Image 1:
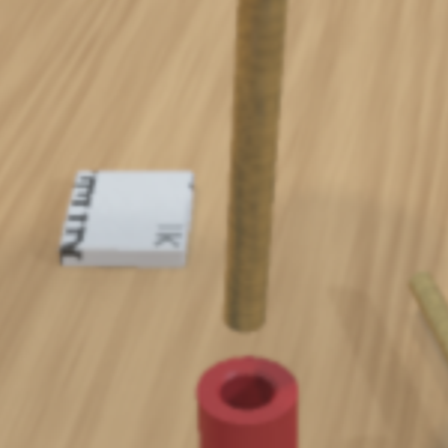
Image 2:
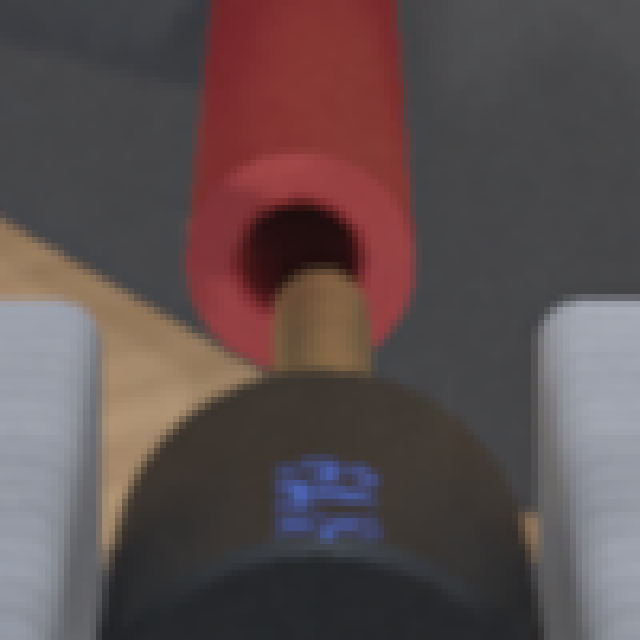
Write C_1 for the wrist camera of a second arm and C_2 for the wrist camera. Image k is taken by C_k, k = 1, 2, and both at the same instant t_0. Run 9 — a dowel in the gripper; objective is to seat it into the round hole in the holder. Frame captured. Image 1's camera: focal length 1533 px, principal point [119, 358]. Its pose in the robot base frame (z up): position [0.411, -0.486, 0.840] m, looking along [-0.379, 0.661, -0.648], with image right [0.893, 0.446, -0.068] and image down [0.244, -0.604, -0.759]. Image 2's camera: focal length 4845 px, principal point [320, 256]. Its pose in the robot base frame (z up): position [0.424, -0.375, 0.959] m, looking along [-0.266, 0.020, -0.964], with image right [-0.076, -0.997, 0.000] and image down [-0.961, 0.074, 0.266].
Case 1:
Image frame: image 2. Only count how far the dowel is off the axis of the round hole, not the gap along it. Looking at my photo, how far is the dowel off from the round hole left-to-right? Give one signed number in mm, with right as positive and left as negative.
+1.0 mm

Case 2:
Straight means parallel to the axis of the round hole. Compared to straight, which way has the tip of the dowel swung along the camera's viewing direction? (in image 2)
Away from the camera

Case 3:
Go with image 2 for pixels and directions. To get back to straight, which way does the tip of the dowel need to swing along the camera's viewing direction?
Toward the camera

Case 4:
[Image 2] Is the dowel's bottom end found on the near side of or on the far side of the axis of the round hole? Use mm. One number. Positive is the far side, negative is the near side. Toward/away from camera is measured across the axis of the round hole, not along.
-0.4

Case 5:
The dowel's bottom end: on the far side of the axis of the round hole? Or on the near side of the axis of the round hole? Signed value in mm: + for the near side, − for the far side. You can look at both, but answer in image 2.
0.4
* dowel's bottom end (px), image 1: [244, 318]
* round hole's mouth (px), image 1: [247, 389]
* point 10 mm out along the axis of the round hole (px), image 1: [245, 319]
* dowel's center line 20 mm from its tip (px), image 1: [253, 161]
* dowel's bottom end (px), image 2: [321, 317]
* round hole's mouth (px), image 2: [300, 263]
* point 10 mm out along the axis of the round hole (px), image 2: [299, 319]
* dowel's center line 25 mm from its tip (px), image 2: [320, 445]
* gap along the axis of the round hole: 11.0 mm
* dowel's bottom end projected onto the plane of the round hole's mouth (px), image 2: [321, 256]
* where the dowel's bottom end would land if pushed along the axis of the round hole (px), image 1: [245, 395]
